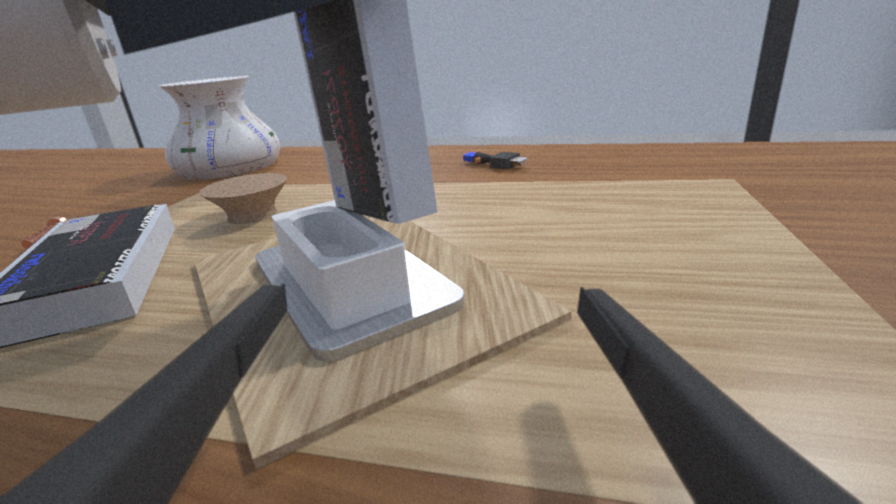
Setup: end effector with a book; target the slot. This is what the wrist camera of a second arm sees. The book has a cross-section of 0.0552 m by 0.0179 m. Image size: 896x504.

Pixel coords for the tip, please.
[381, 209]
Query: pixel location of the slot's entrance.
[331, 228]
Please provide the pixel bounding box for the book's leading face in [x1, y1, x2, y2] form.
[338, 199, 431, 222]
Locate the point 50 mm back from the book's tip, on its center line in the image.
[355, 73]
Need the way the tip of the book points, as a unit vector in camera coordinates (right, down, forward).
[0.14, 0.94, 0.32]
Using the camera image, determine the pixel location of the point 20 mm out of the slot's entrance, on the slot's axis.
[320, 177]
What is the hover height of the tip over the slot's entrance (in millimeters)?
3.5 mm
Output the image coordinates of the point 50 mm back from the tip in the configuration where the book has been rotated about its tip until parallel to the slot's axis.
[361, 72]
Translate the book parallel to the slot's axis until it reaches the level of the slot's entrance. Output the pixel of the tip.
[382, 217]
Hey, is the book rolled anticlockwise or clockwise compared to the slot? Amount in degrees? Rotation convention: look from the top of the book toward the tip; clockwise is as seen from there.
anticlockwise, 4°
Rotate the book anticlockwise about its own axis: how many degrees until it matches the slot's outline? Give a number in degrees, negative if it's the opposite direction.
-4
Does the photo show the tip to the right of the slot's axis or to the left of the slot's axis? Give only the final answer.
right
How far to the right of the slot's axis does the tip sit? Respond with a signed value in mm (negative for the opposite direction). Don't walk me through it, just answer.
20.1
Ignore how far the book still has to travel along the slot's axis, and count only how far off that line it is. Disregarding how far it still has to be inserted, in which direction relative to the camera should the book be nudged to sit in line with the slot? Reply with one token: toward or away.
toward
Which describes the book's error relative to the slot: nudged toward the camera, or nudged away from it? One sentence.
It's nudged away from the camera.
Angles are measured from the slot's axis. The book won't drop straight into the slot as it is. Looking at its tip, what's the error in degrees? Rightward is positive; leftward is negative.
+2°
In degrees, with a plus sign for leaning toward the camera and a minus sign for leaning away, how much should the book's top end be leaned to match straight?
+7°
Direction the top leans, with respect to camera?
Away from the camera.
